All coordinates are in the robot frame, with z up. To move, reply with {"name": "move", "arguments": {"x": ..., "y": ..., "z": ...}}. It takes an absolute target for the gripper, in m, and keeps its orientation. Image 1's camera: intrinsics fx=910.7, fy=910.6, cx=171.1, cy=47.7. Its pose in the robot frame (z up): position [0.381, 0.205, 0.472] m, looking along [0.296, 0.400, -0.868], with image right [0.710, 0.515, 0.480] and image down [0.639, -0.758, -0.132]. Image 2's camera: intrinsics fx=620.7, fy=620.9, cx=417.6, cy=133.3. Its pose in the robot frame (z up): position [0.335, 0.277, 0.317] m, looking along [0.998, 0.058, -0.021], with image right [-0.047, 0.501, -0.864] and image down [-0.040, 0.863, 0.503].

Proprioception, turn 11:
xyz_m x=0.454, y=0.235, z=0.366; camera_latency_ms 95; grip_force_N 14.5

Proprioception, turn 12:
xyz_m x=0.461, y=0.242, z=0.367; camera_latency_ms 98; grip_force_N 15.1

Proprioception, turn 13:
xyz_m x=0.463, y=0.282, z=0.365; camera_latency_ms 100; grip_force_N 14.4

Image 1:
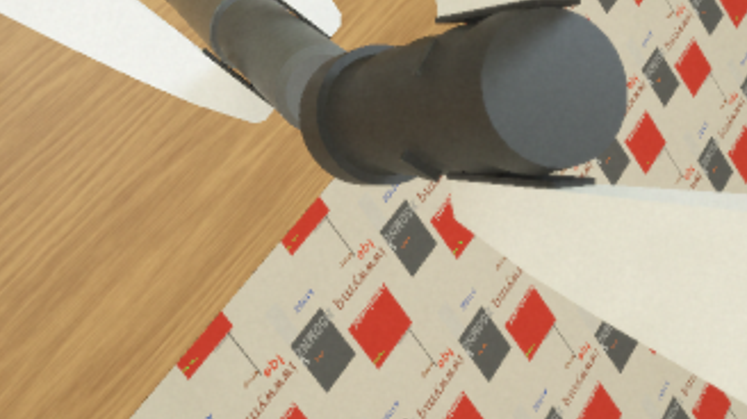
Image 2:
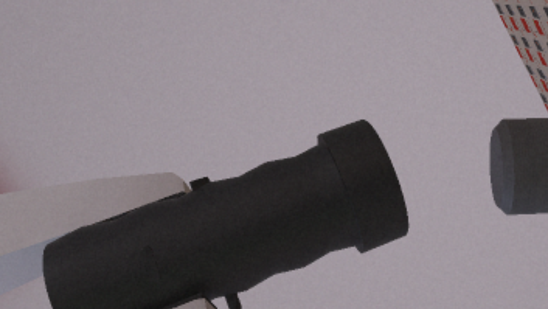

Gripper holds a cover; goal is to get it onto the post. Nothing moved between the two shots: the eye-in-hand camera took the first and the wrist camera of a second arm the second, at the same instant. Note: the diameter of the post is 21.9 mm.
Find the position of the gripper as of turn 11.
x=0.454, y=0.235, z=0.366

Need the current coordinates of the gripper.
x=0.463, y=0.282, z=0.365
